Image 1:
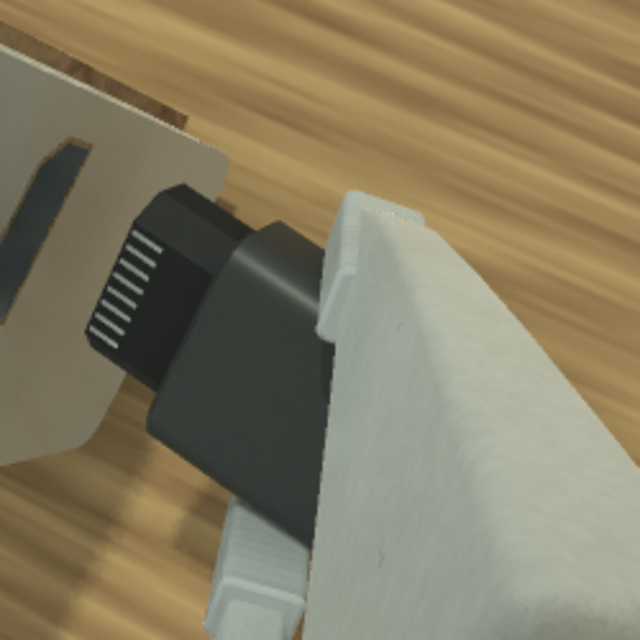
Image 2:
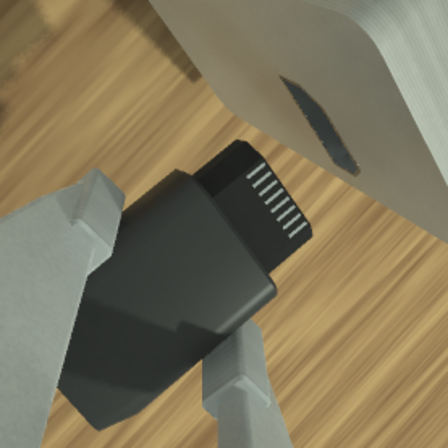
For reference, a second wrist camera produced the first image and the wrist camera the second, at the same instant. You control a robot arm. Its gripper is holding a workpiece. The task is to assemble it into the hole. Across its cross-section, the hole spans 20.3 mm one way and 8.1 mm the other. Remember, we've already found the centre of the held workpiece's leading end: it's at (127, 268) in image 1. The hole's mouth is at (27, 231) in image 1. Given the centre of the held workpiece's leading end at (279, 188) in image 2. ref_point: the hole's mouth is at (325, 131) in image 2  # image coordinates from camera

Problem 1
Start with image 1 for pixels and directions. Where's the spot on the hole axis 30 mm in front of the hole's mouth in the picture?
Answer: (276, 370)

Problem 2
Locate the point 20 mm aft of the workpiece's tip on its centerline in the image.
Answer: (287, 378)

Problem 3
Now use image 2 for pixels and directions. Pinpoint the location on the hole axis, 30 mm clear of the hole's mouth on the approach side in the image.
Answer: (188, 262)

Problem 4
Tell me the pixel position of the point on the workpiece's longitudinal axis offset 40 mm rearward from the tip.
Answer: (80, 353)

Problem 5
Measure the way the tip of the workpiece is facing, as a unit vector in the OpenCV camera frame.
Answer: [0.77, -0.63, 0.13]

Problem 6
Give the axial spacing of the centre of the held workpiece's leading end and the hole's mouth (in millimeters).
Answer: 11.5 mm

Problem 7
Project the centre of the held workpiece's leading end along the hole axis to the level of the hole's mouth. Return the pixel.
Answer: (330, 138)

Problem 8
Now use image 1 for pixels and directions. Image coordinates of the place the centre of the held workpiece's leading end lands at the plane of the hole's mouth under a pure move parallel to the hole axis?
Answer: (33, 216)

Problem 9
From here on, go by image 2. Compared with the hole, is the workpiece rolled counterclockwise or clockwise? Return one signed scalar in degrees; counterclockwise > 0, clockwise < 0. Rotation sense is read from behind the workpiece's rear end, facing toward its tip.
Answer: 20

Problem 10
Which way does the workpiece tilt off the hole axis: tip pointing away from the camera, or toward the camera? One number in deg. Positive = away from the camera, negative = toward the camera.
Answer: 3

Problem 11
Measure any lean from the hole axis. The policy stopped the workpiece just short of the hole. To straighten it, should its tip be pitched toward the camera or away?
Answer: Its tip should be pitched toward the camera.

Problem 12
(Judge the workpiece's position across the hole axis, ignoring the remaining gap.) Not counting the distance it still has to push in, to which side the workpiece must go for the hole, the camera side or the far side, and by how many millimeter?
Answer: To the camera side, 0.8 mm.

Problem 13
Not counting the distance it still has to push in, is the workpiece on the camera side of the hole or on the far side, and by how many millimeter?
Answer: On the far side, 0.8 mm.

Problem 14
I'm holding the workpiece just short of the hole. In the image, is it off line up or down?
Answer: down

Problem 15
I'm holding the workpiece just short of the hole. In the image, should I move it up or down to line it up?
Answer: up
